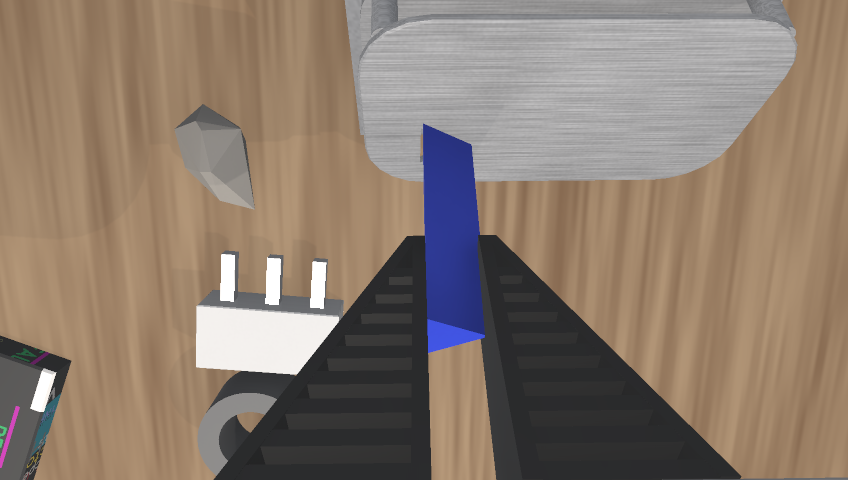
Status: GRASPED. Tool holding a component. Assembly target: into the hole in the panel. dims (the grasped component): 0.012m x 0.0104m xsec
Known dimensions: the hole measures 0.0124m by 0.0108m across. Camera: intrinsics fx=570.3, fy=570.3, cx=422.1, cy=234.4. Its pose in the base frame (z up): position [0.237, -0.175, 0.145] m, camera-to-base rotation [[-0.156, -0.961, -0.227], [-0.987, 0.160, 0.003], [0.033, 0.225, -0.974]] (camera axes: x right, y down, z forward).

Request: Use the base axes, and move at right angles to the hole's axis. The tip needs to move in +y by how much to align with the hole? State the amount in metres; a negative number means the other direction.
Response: +0.0008
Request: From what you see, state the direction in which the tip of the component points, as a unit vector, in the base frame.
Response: [0.62, -0.11, -0.78]
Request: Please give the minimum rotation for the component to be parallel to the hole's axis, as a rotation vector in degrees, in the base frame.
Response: [-1, -9, 1]
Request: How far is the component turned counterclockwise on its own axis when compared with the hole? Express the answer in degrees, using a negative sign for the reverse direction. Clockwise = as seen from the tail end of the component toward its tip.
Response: +1.1
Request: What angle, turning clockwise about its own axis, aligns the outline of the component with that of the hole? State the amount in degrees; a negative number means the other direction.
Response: +1.1
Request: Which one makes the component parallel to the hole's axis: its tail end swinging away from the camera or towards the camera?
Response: Away
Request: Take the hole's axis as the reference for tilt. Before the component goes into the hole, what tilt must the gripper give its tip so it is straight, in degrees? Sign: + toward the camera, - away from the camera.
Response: +9.1°
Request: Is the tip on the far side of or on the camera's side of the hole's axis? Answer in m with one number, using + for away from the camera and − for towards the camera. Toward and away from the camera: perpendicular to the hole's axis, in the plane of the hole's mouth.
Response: -0.0054
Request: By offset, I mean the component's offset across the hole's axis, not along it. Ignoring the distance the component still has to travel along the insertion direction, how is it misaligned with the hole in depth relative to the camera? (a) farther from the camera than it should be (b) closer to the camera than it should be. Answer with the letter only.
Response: b
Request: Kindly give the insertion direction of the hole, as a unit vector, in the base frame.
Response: [0.73, -0.11, -0.67]
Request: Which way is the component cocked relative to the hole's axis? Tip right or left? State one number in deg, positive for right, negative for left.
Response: +0.4
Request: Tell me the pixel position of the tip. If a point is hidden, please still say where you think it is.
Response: [439, 144]
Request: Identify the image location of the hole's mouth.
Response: [436, 146]
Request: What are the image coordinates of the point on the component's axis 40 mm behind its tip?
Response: [446, 305]
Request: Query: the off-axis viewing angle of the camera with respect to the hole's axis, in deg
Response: 52.2°
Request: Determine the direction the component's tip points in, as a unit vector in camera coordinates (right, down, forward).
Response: [-0.01, -0.79, 0.62]
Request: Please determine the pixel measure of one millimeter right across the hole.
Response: 4.4
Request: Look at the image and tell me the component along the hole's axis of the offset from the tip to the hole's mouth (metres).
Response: 0.0039 m
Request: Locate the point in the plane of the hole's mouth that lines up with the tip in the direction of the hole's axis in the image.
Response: [438, 130]
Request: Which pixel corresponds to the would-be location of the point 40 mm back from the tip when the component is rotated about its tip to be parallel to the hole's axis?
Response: [448, 320]
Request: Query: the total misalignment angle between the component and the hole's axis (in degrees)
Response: 9.1°
